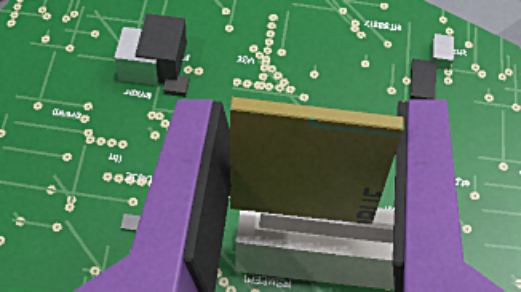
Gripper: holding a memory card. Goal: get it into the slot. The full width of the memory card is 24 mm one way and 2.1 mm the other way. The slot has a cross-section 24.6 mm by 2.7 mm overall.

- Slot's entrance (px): (329, 227)
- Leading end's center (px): (301, 211)
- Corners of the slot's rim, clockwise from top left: (260, 211), (400, 228), (399, 242), (258, 225)
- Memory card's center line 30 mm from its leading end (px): (316, 120)
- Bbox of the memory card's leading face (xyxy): [230, 198, 372, 225]
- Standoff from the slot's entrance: 0.0047 m
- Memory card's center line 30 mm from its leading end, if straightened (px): (315, 119)

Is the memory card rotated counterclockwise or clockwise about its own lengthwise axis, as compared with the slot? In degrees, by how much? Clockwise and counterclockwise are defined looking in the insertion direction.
Counterclockwise, 1°

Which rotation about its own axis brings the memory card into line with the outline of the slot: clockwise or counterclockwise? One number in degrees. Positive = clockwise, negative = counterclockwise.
+1
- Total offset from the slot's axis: 0.0052 m
